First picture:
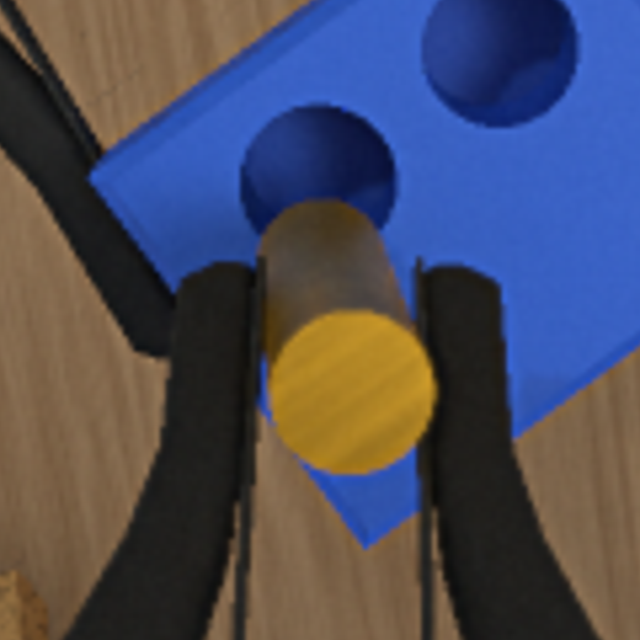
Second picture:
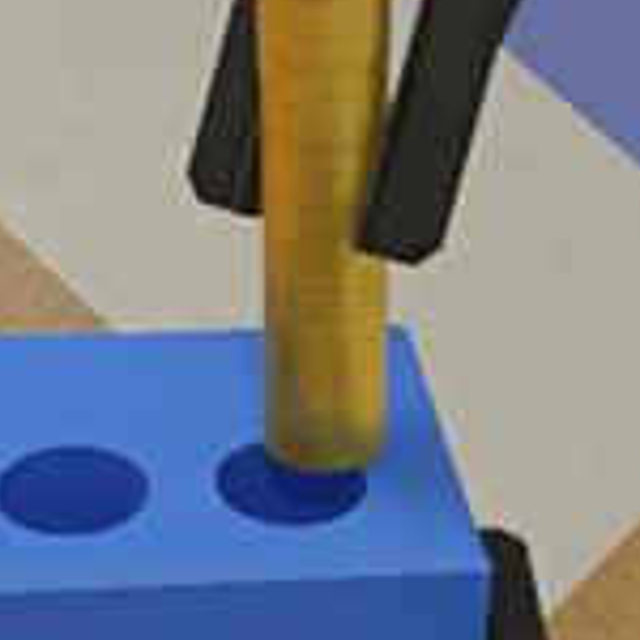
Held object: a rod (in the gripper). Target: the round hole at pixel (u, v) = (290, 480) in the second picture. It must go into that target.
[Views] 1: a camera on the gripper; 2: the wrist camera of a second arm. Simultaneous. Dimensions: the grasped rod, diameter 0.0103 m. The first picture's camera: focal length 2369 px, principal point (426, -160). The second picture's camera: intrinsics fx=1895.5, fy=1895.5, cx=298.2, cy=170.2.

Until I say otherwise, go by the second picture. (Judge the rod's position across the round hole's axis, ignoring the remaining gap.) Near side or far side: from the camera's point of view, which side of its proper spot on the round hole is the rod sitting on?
Far side
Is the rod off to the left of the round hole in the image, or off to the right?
It's off to the right.
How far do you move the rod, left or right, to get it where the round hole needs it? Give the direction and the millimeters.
2.7 mm left
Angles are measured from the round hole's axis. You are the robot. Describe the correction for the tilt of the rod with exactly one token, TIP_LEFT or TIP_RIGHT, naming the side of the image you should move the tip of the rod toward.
TIP_LEFT
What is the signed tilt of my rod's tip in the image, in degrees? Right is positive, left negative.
3°
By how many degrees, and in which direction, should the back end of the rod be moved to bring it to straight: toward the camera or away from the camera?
2°, toward the camera
